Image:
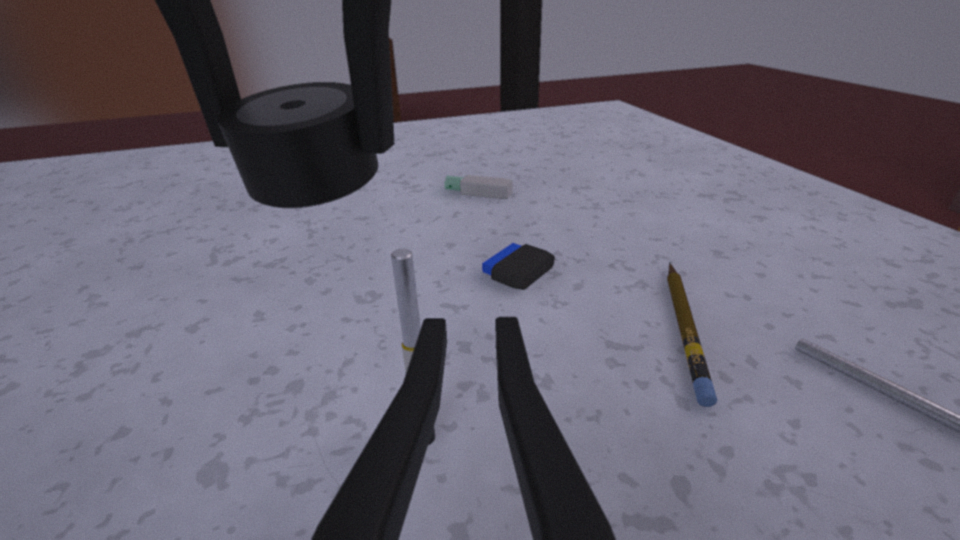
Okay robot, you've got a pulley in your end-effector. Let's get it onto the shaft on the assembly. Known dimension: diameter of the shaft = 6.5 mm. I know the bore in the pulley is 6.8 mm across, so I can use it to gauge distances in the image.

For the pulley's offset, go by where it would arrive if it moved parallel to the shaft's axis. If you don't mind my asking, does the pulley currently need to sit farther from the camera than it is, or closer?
closer
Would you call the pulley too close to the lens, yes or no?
No
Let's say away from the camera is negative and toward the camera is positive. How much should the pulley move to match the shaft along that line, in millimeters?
+15.4 mm
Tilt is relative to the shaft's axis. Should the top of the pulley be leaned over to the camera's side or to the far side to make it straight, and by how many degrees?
To the far side, 6.1 degrees.
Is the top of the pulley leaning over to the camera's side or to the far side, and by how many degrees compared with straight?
To the camera's side, 6.1 degrees.
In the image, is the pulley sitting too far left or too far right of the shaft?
Left
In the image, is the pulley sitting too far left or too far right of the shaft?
Left
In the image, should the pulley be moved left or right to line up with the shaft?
Right
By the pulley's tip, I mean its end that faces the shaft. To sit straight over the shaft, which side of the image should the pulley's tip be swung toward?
Left
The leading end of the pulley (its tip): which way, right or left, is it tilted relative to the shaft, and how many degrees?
Right, 4.2°
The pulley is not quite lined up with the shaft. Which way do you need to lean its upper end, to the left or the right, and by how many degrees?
To the right, 4.2°
